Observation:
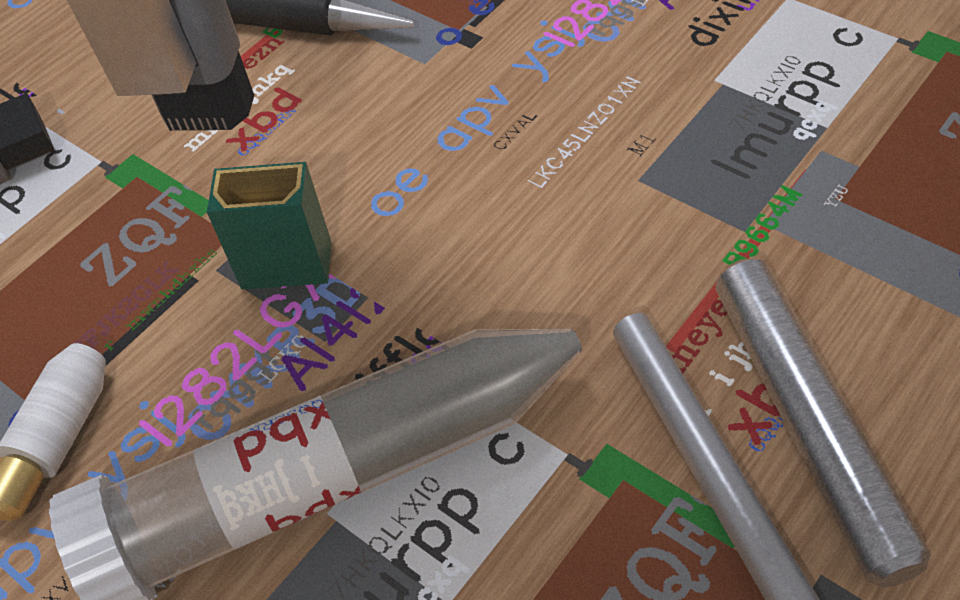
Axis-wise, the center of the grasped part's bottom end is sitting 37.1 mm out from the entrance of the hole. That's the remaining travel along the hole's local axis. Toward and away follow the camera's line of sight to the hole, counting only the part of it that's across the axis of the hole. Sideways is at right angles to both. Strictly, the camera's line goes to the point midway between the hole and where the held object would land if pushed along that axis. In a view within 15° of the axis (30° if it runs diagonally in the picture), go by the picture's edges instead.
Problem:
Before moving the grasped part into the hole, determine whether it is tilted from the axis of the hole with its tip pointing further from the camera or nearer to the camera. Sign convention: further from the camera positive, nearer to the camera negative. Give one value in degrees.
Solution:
0
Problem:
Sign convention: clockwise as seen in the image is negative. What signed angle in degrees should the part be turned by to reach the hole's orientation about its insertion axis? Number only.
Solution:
6
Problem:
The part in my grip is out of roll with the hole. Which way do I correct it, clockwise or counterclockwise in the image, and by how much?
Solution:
Counterclockwise, by 6°.
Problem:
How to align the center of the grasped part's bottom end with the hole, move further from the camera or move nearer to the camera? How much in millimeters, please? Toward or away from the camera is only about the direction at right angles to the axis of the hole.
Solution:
Further, 10.7 mm
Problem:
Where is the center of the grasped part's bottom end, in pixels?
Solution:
(206, 113)
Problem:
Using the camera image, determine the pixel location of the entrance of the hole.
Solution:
(256, 186)
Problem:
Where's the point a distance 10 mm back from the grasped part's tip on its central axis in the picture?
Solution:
(192, 80)
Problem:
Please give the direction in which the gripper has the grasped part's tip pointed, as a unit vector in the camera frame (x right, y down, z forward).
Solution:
[0.10, 0.59, 0.80]
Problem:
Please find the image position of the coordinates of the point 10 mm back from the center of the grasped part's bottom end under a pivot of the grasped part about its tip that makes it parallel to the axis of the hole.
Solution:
(192, 80)
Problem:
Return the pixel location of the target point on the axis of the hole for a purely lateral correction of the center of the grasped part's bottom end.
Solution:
(215, 77)
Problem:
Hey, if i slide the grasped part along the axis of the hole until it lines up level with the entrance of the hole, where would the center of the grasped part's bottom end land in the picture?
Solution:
(249, 221)
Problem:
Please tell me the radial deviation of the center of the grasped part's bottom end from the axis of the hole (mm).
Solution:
11.7 mm
